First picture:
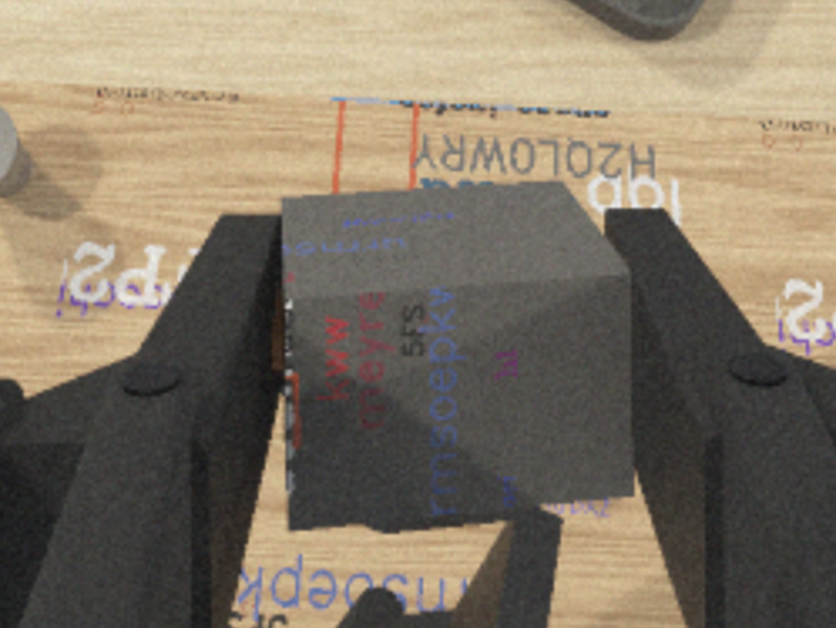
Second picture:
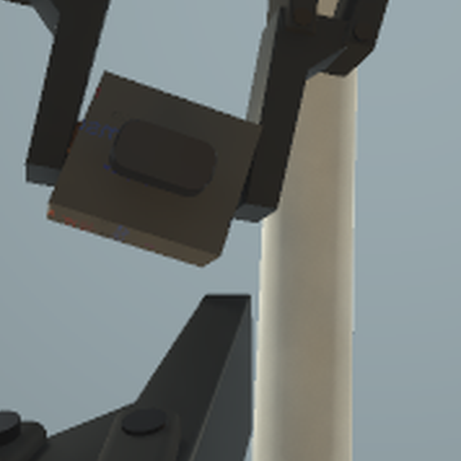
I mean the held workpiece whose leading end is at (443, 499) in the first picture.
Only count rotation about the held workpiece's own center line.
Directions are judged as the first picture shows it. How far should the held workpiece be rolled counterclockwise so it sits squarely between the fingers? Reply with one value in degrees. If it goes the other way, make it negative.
-8
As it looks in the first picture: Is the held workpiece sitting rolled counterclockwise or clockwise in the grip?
Counterclockwise
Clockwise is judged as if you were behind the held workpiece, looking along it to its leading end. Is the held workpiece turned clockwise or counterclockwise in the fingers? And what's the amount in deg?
8° counterclockwise
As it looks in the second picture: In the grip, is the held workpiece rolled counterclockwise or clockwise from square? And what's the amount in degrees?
8° clockwise
